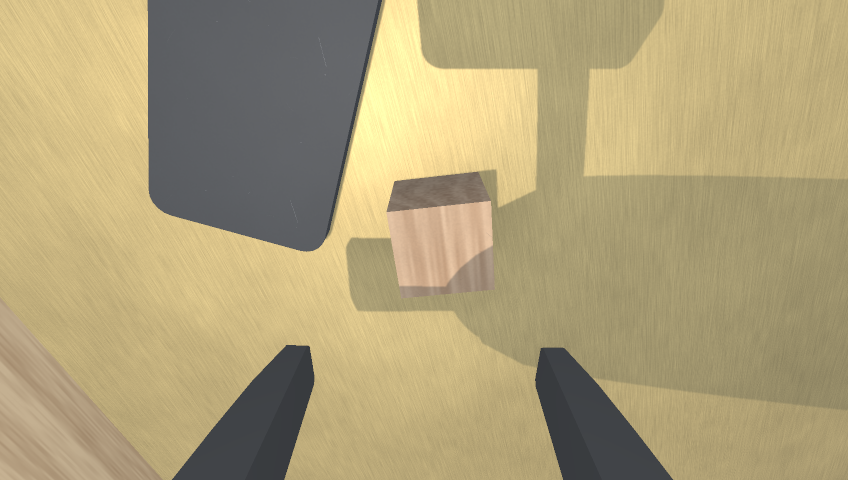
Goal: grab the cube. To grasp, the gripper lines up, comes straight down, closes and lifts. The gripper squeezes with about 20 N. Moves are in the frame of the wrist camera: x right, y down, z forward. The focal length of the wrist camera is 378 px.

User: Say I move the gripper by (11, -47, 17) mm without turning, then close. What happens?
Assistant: It's held firmly, and lifts cleanly.

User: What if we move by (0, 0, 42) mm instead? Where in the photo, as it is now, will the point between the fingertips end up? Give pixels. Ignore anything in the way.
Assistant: (424, 331)

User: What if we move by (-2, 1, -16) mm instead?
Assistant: (418, 383)

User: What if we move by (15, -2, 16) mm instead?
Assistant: (466, 343)
